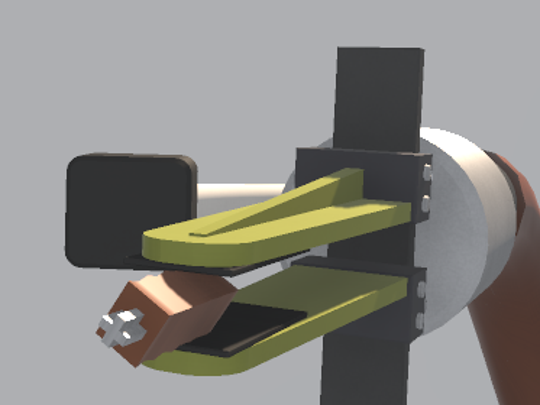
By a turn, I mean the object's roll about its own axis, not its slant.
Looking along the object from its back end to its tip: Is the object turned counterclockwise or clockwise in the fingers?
counterclockwise
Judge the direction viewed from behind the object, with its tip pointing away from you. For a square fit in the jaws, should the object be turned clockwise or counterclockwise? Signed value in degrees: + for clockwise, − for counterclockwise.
32
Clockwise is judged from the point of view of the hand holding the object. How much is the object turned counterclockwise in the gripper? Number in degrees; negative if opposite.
32
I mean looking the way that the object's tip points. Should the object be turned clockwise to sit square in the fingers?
yes
